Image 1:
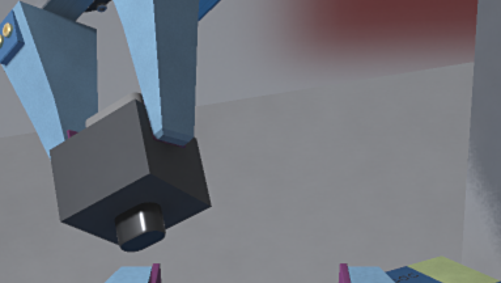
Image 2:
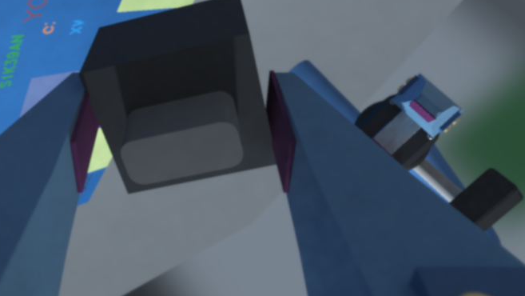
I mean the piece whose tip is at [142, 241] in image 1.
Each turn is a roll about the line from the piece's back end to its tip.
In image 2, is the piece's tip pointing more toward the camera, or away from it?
away
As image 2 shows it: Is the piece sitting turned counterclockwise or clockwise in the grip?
counterclockwise
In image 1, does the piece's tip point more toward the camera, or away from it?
toward
